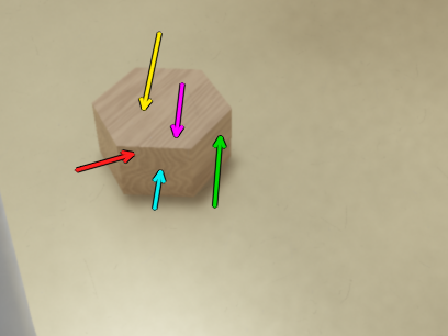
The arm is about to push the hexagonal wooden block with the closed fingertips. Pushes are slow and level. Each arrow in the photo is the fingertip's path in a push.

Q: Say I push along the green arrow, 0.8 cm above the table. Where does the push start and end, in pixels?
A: From [214, 206] to [220, 137]

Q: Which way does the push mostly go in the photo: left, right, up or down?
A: up

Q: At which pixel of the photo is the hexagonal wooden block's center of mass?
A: [163, 130]

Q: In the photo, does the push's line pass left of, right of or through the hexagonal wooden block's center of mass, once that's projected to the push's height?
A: Right of it

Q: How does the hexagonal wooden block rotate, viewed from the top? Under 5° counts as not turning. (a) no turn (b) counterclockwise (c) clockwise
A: b
